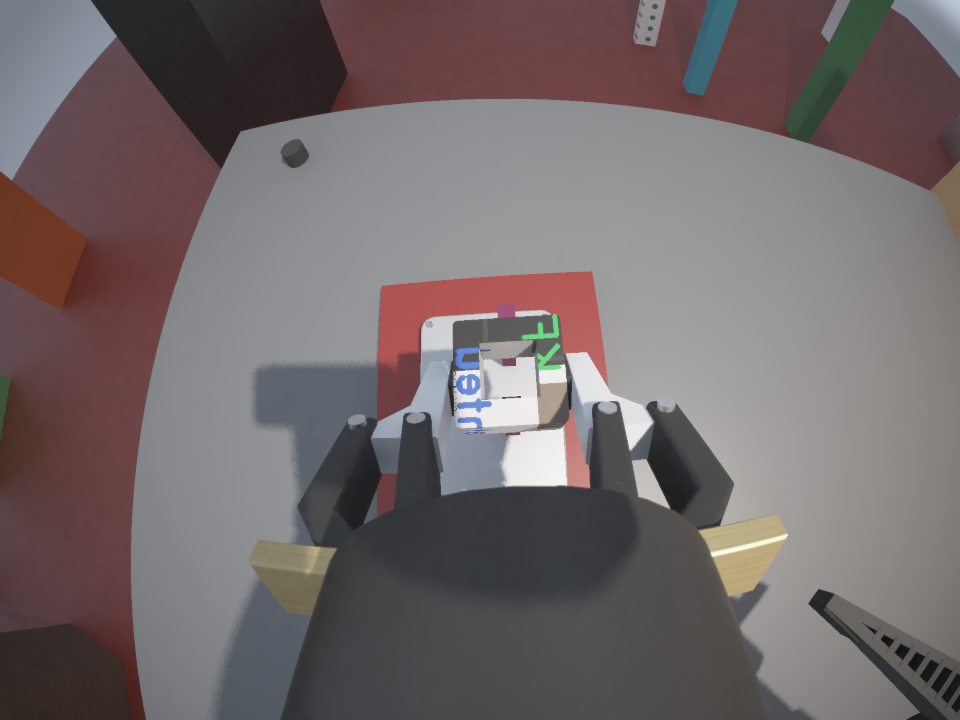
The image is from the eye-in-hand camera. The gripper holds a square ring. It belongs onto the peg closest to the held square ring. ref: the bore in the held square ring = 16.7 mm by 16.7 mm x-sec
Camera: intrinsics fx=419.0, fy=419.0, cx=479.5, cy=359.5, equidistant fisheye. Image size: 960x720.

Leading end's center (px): (510, 383)
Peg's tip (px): (511, 406)
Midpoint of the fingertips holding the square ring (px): (509, 373)
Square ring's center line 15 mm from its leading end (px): (509, 370)
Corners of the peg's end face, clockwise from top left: (501, 397), (521, 396), (522, 415), (502, 416)
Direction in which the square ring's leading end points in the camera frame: [0.09, 0.29, 0.95]
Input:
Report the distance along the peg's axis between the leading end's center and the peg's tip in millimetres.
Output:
Can't tell exactly from nearly end-on: roughly 21 to 38 mm. A look from the side would settle it.
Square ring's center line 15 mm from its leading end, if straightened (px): (509, 370)
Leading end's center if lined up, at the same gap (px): (511, 389)
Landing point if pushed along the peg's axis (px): (511, 401)
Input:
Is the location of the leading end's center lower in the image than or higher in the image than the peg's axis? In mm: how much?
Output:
Higher, 2 mm
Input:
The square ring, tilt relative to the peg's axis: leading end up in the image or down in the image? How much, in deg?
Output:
0 degrees
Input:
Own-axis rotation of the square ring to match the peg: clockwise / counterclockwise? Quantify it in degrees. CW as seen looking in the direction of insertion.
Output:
0 degrees
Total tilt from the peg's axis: 0 degrees
